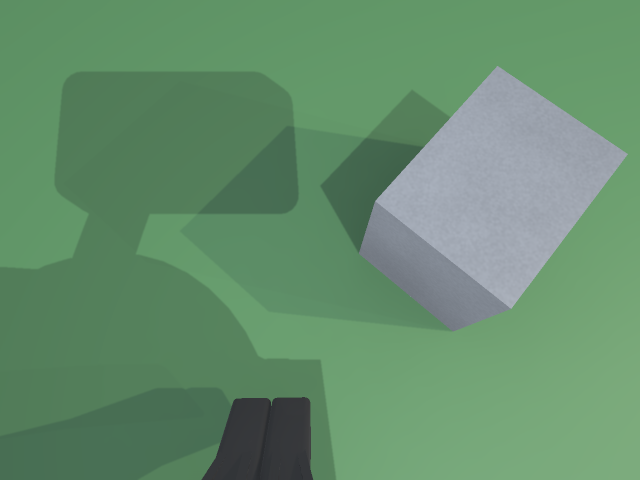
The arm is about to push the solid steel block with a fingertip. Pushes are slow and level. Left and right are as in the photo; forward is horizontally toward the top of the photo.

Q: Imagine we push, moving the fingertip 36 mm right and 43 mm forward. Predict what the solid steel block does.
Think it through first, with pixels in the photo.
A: The push goes from [272, 420] to [425, 232].
In the photo, it goes mostly up.
The center of mass is at [473, 211]. Projected to the push's height, it's at [467, 217].
The push's line passes left of the center of mass.
Pushing up, left of the center of mass, turns it clockwise.
Answer: It slides, and turns clockwise by about 5° (seen from above).

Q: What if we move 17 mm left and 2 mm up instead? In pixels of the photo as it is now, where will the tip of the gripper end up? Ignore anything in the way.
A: [189, 421]
